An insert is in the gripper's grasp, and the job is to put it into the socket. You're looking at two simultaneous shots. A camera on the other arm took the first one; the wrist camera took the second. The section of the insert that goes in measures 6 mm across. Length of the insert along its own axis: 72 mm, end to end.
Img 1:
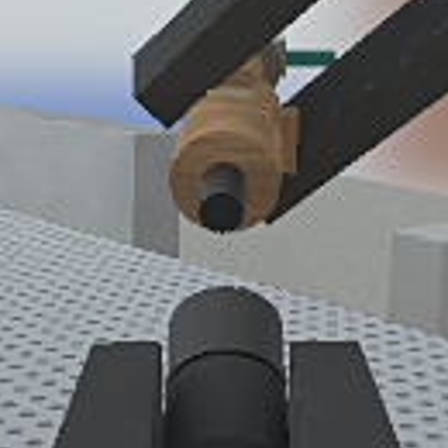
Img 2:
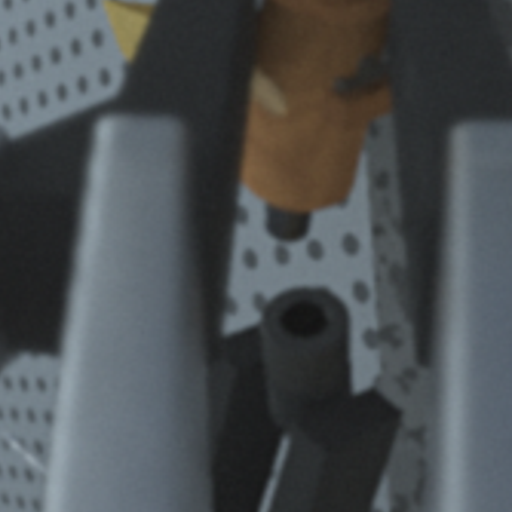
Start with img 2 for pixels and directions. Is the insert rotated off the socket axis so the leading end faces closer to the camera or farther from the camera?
Closer
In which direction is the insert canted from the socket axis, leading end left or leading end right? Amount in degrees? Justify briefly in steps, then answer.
Leading end at (286, 228)
30 mm back along its center line: (321, 35)
If it were straight, that would be at (272, 46)
The difference has a component of 49.2 px right
At about 8.83 px/mm, that's 49.2 / 8.83 = 5.6 mm
Its rear end leans asin(5.6 / 30) = 11° that way, so its leading end points left
Answer: 11 degrees left
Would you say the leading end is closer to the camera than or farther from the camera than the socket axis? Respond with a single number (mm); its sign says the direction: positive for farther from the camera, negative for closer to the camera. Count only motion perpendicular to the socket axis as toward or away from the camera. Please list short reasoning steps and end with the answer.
Img 2: leading end at (286, 228), socket at (304, 318)
Img 1: leading end at (220, 213), socket at (225, 328)
Let g be the gap along the axis, d the offset away from img 2's camera, and s the offset to the right in img 2
s ≈ -1.5 mm
In img 2 it looks 12.0 mm out along the axis: 0.61 g + 0.79 d + 0.01 s = 12.0
In img 1 it looks 14.4 mm out along the axis: 0.66 g - 0.45 d - 0.6 s = 14.4
Solving: g = 20.2 mm, d = -0.4 mm
Answer: -0.4
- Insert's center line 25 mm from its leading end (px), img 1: (230, 140)
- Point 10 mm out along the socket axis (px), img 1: (225, 272)
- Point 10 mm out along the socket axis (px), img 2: (301, 274)
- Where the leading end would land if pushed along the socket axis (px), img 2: (294, 321)
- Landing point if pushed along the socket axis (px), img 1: (220, 318)
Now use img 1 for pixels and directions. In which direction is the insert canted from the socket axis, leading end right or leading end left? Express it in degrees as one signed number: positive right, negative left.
-3
